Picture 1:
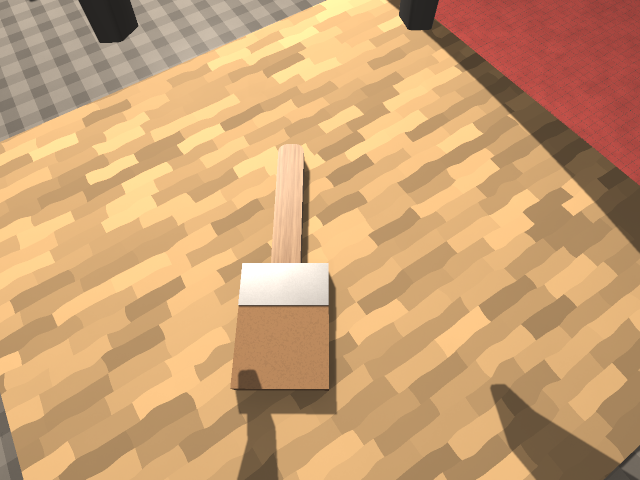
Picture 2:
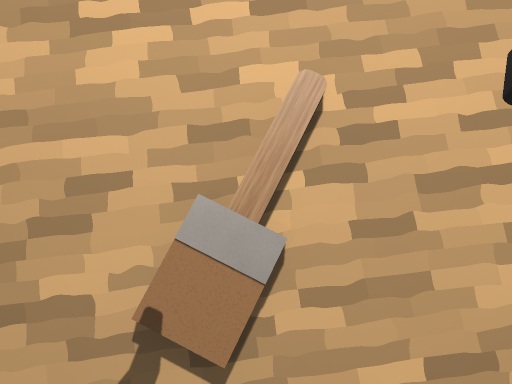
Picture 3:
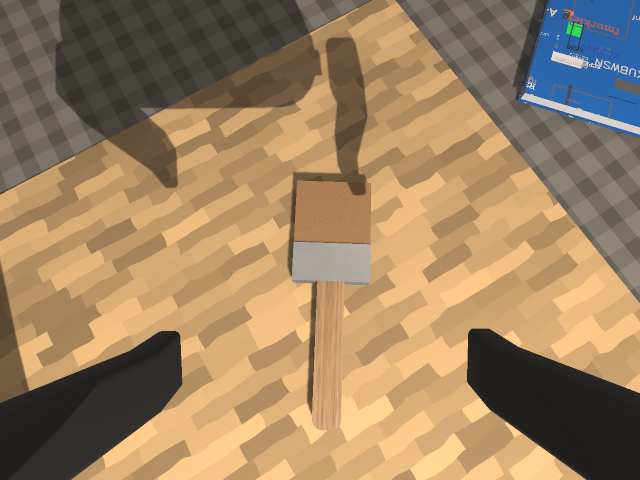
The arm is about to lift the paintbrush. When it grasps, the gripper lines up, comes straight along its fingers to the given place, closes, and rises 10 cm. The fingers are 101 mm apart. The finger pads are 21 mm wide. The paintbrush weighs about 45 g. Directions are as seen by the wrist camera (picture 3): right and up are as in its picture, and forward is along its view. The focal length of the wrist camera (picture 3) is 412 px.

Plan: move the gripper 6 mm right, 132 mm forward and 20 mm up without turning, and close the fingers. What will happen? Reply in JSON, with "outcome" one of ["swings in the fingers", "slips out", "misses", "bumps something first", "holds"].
{"outcome": "holds"}

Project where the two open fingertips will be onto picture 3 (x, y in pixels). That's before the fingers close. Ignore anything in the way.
[256, 273] and [406, 272]

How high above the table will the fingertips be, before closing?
10 mm

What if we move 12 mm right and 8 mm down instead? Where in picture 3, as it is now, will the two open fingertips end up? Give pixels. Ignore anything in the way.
[214, 383] and [500, 381]

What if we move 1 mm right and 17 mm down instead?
[185, 408] and [471, 406]
